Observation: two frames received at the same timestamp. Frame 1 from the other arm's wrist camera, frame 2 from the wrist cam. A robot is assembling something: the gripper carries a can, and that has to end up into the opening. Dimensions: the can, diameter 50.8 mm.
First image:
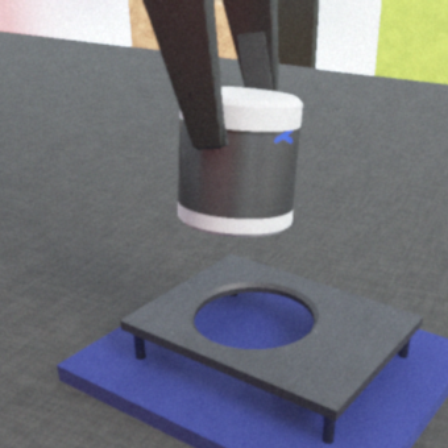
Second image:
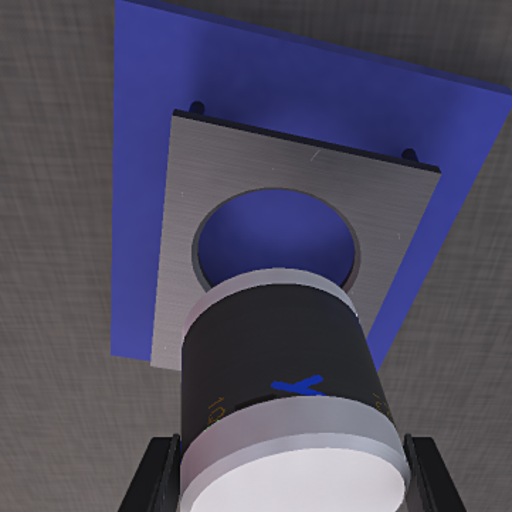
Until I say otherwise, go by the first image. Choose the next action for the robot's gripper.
Swing the can's rear end 3° left and 7° toward the camera, pivoting on its leading end. Shift the can 9 mm right and 3 mm toward the camera. Then guide it straight in.
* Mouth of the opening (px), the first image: [254, 313]
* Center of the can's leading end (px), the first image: [235, 221]
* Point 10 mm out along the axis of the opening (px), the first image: [254, 294]
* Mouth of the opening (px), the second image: [276, 262]
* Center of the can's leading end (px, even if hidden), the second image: [270, 332]
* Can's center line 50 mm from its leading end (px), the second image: [296, 489]
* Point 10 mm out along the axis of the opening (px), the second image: [275, 279]
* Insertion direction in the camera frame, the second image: [0.00, -0.66, 0.75]
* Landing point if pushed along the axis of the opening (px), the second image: [274, 240]
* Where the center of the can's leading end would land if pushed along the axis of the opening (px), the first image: [235, 309]
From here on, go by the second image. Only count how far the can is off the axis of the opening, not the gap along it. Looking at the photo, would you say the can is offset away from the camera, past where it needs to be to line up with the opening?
No
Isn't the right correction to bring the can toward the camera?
No
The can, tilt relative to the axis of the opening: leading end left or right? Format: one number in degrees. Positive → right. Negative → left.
-8
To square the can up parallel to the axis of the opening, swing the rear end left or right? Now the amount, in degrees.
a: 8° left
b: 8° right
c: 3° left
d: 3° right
a
